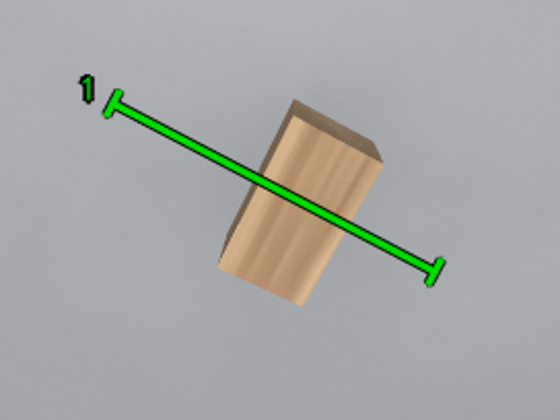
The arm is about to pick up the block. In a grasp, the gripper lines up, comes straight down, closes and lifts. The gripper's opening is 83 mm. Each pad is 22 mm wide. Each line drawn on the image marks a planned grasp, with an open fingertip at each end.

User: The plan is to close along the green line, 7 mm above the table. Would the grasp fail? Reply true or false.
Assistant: false
